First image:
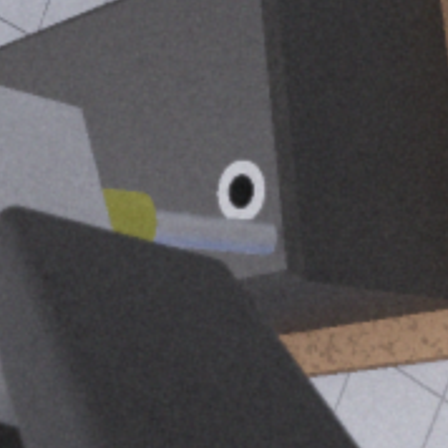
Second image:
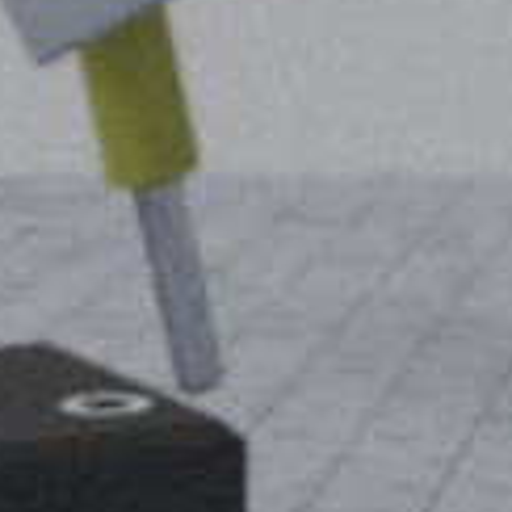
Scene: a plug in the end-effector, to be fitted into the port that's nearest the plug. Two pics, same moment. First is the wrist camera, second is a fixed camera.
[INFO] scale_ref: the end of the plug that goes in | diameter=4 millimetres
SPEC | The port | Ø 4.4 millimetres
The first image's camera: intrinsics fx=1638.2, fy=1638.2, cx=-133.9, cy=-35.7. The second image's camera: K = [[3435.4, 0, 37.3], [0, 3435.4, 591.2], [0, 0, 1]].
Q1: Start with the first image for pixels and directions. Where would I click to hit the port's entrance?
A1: [241, 191]
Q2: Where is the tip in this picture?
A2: [270, 238]
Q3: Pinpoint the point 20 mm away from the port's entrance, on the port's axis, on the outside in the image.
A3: [120, 171]
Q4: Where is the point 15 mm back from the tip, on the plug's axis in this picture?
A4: [161, 227]
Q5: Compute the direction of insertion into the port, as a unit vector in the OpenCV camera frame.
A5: [0.83, 0.19, 0.53]
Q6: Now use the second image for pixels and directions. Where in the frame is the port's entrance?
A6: [105, 404]
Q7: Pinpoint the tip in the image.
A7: [202, 388]
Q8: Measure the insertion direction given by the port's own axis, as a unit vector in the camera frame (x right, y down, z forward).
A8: [0.03, 0.97, 0.25]
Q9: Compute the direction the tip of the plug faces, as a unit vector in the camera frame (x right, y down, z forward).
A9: [0.23, 0.93, 0.29]
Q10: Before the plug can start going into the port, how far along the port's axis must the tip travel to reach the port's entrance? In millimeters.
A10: 2.0 mm
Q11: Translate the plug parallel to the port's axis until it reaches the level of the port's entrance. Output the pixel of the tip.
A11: [202, 412]
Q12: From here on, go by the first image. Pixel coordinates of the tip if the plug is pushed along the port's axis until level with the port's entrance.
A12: [282, 240]
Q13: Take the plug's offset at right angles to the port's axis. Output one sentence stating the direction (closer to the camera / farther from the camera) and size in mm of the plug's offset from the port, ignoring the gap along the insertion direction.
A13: The plug is 7.5 mm closer to the camera.
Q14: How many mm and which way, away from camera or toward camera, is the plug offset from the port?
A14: 7.5 mm toward the camera.
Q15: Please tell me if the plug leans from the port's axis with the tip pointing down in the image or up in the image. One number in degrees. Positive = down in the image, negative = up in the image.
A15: -2
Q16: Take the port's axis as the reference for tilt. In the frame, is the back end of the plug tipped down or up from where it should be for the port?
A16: down
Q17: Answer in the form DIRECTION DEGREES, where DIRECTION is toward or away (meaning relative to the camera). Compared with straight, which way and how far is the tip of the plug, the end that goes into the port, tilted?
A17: toward 12
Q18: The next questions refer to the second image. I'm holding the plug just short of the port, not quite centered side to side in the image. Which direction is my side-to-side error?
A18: Rightward.
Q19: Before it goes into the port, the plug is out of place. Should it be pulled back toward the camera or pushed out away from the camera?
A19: Pushed out
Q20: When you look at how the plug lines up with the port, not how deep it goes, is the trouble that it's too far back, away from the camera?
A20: No
